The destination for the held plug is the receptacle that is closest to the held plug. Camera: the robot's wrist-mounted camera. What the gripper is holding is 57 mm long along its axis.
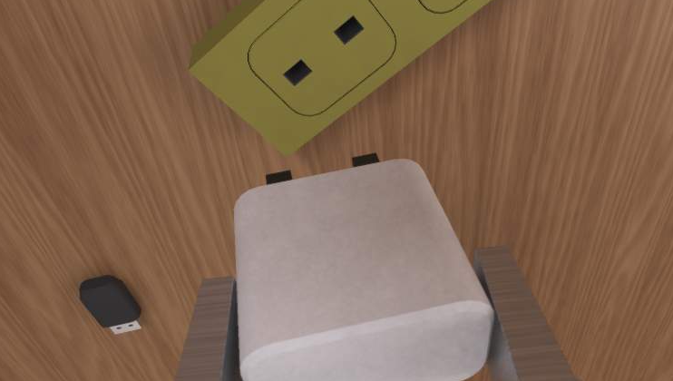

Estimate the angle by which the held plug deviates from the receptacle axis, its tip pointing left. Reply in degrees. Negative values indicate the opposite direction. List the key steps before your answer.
Tip at (321, 168)
50 mm back along its center line: (364, 334)
If it were straight, that would be at (350, 333)
The difference has a component of 13.4 px right
At about 5.56 px/mm, that's 13.4 / 5.56 = 2.4 mm
Its rear end leans asin(2.4 / 50) = 3° that way, so its tip points left
Answer: 3
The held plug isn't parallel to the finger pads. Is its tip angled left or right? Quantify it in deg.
8 degrees left
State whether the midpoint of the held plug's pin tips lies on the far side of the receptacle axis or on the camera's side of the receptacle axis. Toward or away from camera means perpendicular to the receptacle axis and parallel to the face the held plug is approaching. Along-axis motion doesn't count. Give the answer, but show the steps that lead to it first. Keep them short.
Tip at (321, 168), receptacle at (322, 52)
Gap along the axis ≈ 54.5 mm
Pushed straight in, it lands at (305, 73)
Its miss has a component of 17.2 px away from the camera
Scale that way ≈ 2.81 px/mm
Offset = 17.2 / 2.81 = 6.1 mm
Answer: far side
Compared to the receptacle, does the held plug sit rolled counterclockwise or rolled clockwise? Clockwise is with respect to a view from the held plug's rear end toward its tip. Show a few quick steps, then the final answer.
Across its tip, its midline runs from (266, 179) to (376, 157)
Matched to the receptacle, that would run from (280, 200) to (365, 135)
So it's rolled about 32° clockwise
Answer: clockwise
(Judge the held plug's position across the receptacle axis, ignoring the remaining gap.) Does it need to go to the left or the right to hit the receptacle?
right
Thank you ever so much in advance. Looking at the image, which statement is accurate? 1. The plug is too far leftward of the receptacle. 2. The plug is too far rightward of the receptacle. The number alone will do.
1
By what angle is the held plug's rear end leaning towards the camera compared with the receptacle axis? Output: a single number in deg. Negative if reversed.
-2
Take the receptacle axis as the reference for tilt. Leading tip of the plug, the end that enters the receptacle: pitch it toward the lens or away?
Away
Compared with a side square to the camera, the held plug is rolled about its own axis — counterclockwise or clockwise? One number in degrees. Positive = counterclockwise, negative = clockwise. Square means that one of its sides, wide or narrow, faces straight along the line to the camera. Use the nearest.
-4
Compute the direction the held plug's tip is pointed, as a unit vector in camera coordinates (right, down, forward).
[-0.18, -0.63, 0.75]
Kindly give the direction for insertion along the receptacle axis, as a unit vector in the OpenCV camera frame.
[-0.13, -0.62, 0.77]
